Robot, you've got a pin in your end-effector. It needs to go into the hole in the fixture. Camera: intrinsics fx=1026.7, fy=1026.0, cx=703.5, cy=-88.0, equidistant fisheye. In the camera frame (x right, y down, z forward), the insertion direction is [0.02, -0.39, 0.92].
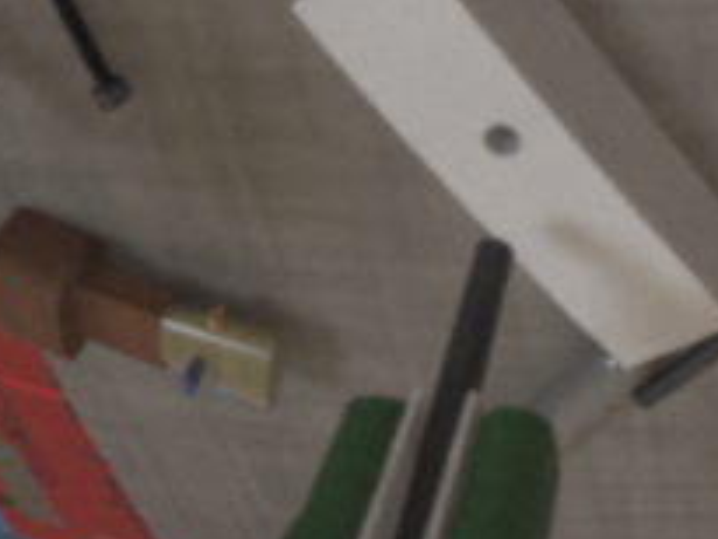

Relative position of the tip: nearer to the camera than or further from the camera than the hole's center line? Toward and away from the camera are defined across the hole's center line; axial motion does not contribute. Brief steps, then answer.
Tip at (496, 249), hole at (502, 141)
Gap along the axis ≈ 10.9 mm
Pushed straight in, it lands at (510, 197)
Its miss has a component of 51.3 px further from the camera
Scale that way ≈ 5.71 px/mm
Offset = 51.3 / 5.71 = 9.0 mm
=> Further
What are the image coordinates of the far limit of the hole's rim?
(498, 156)
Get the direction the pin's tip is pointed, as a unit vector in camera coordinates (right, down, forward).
[0.02, -0.39, 0.92]
